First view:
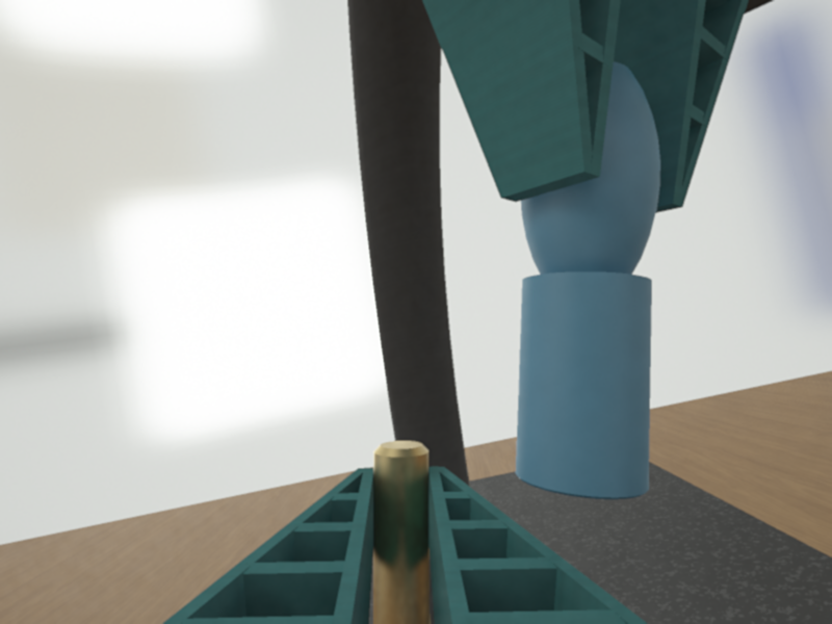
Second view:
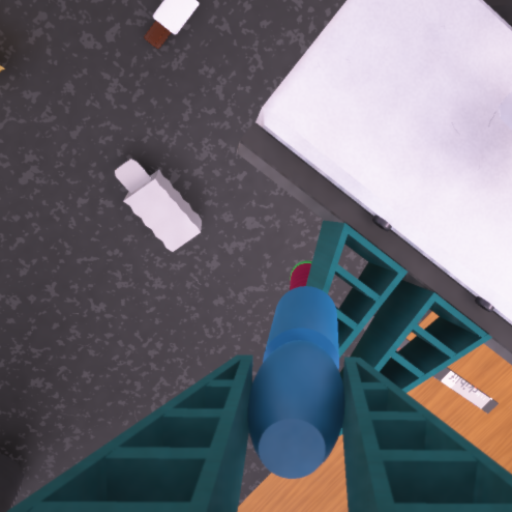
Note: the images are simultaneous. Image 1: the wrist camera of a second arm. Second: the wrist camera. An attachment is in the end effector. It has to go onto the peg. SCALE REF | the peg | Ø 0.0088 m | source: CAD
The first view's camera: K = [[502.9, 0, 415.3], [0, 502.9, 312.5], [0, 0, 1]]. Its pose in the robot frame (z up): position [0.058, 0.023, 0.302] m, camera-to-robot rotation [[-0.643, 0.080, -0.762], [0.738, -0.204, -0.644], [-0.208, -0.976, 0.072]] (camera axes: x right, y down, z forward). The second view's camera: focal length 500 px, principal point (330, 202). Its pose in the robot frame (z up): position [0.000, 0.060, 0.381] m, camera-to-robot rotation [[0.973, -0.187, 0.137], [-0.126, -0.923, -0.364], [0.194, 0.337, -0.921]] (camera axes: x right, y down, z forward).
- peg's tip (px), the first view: (401, 444)
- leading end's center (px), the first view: (579, 481)
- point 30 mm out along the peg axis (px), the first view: (400, 258)
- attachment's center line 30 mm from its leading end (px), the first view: (586, 214)
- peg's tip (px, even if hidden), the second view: (306, 438)
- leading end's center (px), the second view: (306, 315)
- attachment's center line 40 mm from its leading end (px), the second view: (294, 423)
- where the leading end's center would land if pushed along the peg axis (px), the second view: (306, 314)
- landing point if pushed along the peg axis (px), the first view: (579, 485)
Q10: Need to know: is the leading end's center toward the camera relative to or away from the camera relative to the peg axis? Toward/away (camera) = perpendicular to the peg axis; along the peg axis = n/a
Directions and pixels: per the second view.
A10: toward
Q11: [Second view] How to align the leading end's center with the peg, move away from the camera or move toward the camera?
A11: away
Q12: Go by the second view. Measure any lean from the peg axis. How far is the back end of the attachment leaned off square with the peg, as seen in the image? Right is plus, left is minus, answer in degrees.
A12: -2°
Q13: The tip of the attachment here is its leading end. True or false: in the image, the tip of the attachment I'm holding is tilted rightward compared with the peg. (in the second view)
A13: True
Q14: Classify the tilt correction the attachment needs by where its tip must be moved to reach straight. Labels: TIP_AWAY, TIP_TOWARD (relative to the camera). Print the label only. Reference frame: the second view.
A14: TIP_TOWARD
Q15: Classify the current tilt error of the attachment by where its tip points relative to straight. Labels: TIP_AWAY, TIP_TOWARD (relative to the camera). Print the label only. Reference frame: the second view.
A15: TIP_AWAY
